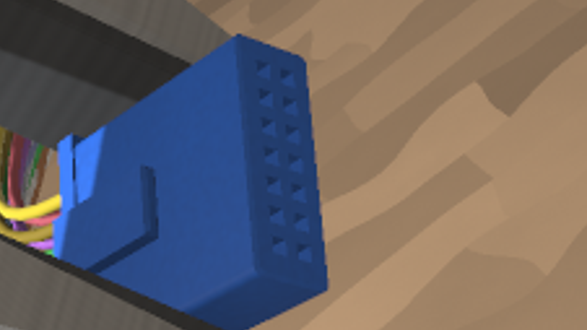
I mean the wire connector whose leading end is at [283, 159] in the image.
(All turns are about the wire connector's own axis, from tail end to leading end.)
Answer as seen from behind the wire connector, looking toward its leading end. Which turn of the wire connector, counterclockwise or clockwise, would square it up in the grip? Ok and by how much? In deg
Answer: 19° counterclockwise

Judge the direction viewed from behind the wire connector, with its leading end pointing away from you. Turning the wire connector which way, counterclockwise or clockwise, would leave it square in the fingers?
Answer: Counterclockwise

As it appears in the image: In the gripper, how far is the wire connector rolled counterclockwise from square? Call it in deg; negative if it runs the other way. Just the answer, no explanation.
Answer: +19

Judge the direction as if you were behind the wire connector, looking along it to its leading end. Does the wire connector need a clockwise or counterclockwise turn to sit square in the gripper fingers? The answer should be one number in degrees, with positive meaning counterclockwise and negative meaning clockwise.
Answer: +19
